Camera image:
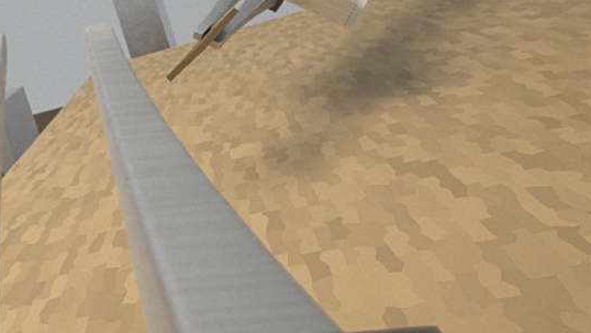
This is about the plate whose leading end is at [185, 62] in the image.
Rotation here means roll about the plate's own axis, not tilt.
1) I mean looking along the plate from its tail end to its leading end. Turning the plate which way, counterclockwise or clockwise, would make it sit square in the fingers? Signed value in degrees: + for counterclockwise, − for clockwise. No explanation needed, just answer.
-20

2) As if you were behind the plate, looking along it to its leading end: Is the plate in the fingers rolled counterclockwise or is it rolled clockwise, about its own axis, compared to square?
Counterclockwise
